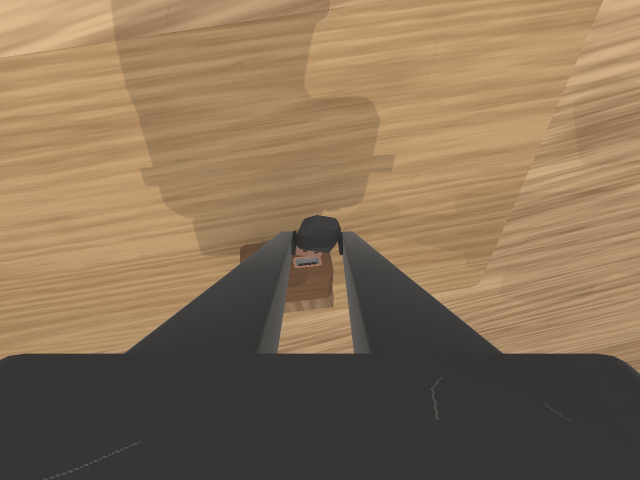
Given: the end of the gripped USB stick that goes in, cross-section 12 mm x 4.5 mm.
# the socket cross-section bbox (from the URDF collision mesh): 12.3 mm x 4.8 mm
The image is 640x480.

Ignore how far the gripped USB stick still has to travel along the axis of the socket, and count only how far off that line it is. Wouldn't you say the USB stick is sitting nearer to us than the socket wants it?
Yes
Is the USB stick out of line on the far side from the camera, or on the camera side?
On the camera side, 4 mm.
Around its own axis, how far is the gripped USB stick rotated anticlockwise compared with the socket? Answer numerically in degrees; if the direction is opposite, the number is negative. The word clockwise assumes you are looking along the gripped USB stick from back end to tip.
-8
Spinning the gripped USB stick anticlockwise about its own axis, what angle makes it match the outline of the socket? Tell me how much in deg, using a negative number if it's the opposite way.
8
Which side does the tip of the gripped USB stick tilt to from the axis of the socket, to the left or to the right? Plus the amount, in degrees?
Left, 14°
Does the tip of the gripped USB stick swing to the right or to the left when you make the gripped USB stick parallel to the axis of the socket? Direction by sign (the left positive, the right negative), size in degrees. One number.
-14
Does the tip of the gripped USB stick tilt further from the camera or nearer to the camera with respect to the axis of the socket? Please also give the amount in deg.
Further, 14°
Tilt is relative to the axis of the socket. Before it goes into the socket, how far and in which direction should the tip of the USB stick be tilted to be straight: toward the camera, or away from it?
14° toward the camera
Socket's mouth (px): (307, 261)
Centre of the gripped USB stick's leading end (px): (307, 252)
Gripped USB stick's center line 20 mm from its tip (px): (318, 234)
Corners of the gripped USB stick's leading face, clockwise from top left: (296, 246), (319, 250), (319, 258), (295, 254)
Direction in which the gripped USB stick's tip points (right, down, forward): [-0.26, 0.43, 0.86]
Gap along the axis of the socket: 13 mm
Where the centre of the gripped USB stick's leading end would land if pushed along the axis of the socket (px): (308, 267)
